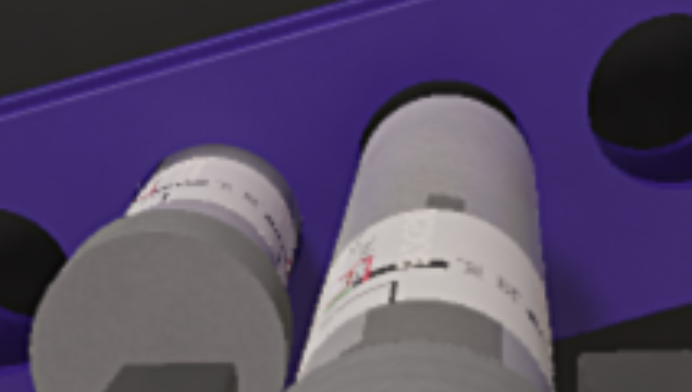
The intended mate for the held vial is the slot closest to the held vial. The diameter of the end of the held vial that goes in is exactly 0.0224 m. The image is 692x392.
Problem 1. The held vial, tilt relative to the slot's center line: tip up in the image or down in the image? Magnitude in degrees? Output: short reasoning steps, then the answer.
Tip at (446, 179)
50 mm back along its center line: (435, 298)
If it were straight, that would be at (460, 269)
The difference has a component of 29.9 px down in the image
At about 9.56 px/mm, that's 29.9 / 9.56 = 3.1 mm
Its back end leans asin(3.1 / 50) = 4° that way, so its tip points up in the image
Answer: Up, 4°
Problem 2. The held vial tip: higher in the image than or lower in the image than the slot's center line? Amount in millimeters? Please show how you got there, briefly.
Tip at (446, 179), slot at (443, 167)
Gap along the axis ≈ 16.4 mm
Pushed straight in, it lands at (443, 158)
Its miss has a component of 9.1 px up in the image
Scale that way ≈ 7.22 px/mm
Offset = 9.1 / 7.22 = 1.3 mm
Answer: Higher, 1.3 mm
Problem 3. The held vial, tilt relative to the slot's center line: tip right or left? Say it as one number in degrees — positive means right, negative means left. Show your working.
Tip at (446, 179)
50 mm back along its center line: (435, 298)
If it were straight, that would be at (460, 269)
The difference has a component of 25.1 px left
At about 9.82 px/mm, that's 25.1 / 9.82 = 2.6 mm
Its back end leans asin(2.6 / 50) = 3° that way, so its tip points right
Answer: +3
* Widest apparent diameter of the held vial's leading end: 157 px
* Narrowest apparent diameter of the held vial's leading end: 151 px
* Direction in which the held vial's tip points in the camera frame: [0.06, -0.25, 0.97]
